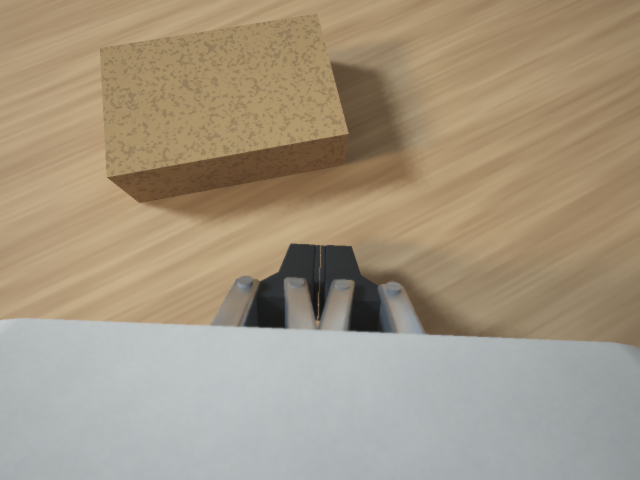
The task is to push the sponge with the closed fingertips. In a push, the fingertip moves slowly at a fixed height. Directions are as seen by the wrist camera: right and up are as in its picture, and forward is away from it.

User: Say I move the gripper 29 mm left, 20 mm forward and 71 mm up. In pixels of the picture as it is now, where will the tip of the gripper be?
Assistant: (253, 96)

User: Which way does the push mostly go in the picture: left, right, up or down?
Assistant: up

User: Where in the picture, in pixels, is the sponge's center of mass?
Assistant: (227, 109)

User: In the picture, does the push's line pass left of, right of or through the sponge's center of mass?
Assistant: Right of it

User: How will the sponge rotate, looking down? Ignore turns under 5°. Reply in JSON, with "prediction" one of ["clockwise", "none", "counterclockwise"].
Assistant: {"prediction": "counterclockwise"}

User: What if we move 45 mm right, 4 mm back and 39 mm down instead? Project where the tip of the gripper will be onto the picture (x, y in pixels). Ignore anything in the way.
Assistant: (442, 369)
